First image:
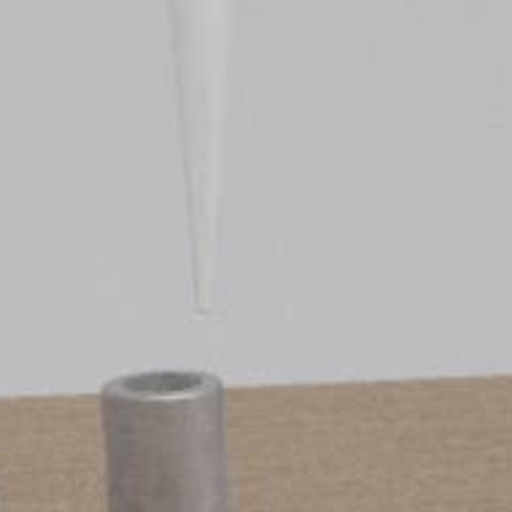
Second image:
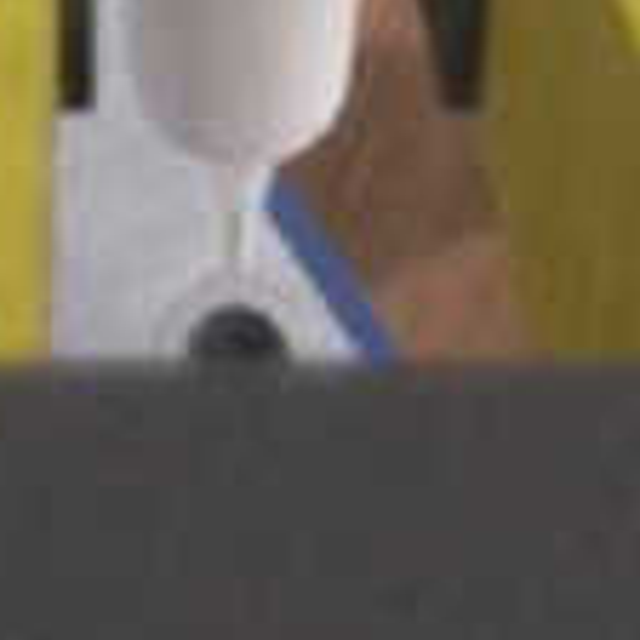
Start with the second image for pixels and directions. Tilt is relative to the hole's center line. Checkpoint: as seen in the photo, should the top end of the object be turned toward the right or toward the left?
right
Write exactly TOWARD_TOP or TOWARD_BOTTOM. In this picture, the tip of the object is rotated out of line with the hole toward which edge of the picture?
TOWARD_BOTTOM
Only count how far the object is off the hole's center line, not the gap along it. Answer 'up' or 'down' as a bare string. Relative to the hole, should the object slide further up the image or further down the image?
down
